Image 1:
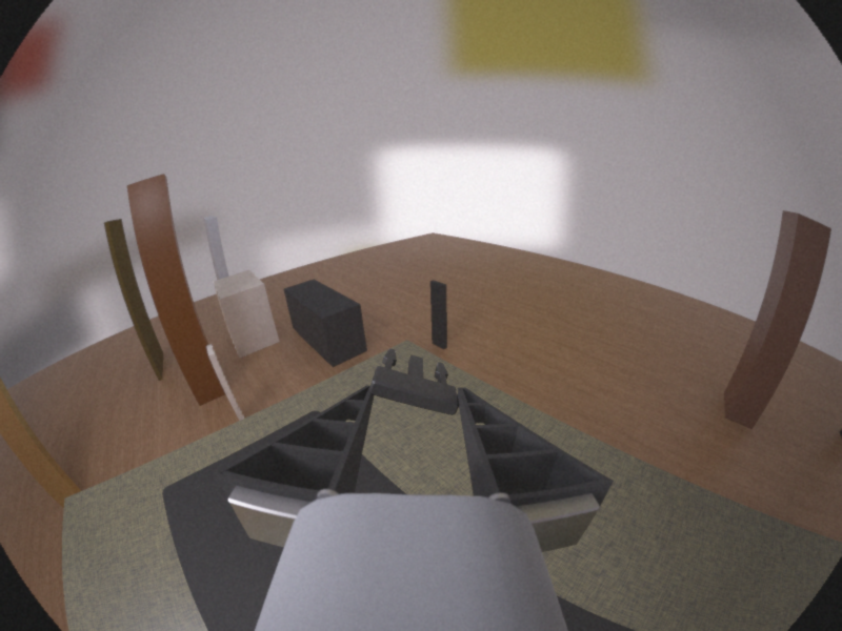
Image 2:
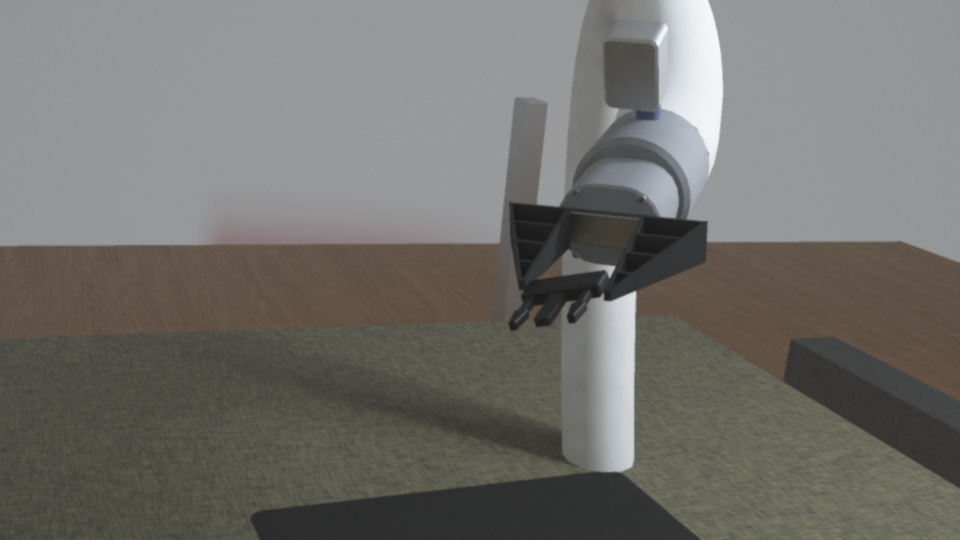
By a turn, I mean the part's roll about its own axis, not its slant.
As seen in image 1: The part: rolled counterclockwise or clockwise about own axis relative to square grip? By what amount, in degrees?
15° clockwise

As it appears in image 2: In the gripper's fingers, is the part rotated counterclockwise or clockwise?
Counterclockwise

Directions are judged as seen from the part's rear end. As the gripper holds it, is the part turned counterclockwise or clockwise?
Clockwise

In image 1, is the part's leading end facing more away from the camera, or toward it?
Away

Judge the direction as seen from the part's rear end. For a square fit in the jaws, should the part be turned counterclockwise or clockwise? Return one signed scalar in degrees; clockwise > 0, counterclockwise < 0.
-15
